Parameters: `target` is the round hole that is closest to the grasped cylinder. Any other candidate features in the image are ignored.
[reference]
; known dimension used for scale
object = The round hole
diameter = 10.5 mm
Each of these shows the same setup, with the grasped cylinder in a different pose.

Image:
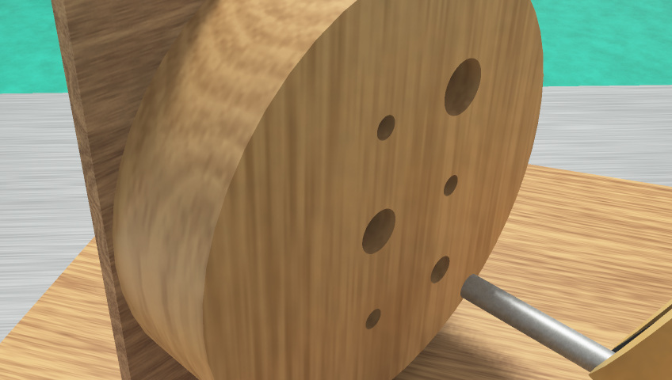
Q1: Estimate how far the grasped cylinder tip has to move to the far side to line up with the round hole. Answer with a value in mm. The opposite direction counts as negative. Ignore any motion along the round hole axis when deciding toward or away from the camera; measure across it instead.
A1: 0.0
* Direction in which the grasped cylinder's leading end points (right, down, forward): [-0.72, -0.40, 0.56]

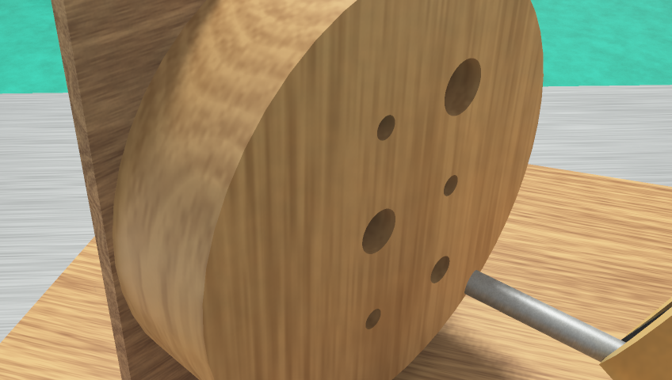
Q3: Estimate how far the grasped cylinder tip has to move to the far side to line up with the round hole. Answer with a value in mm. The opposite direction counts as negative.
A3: 1.3
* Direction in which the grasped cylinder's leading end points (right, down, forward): [-0.82, -0.40, 0.40]

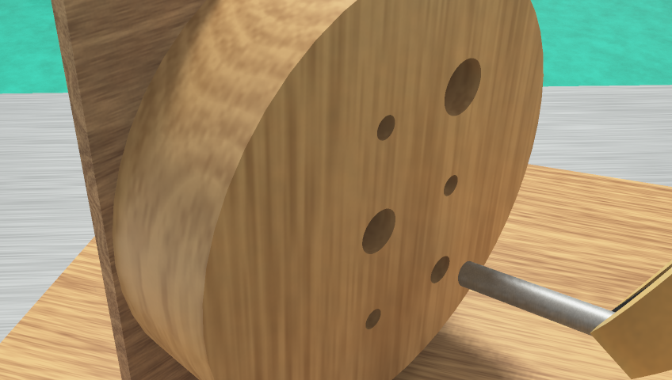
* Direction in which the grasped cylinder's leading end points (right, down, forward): [-0.70, -0.23, 0.68]

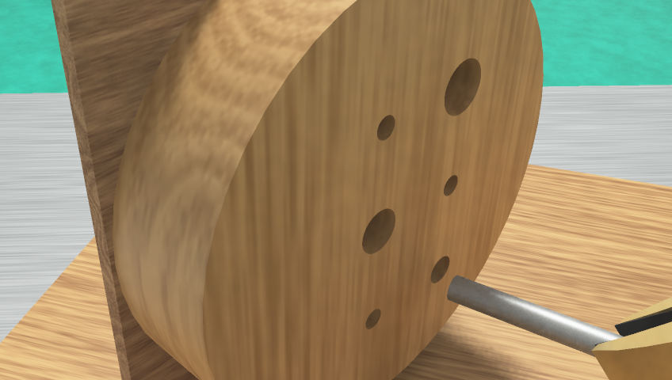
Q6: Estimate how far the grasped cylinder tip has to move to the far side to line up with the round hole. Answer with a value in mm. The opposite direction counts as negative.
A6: 1.7
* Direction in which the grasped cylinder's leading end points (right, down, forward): [-0.83, -0.29, 0.48]
